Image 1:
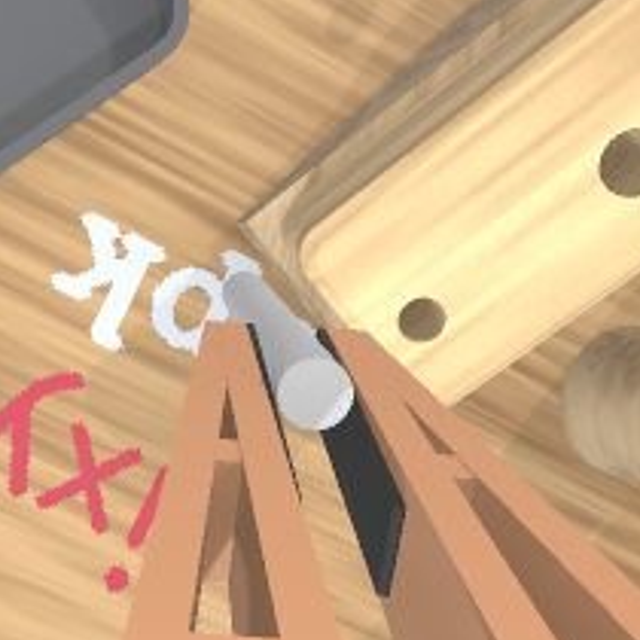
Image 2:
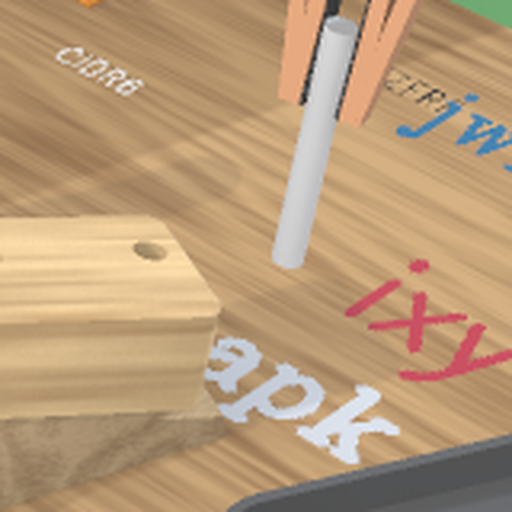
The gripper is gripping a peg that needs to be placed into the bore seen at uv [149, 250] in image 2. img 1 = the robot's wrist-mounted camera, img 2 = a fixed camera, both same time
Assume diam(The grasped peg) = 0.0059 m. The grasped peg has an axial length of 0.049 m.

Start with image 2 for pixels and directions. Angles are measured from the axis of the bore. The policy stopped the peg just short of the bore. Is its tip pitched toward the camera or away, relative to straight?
Its tip is pitched away from the camera.

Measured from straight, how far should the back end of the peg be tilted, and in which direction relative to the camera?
5°, away from the camera

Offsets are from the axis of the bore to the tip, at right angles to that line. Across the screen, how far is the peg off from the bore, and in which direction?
24.8 mm to the right

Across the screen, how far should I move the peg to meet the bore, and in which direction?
24.8 mm to the left

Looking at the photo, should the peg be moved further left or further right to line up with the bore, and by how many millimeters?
Further left, 24.8 mm

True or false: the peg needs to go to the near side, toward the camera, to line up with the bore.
False

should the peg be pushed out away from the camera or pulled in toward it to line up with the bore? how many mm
pushed out away from the camera, 11.6 mm
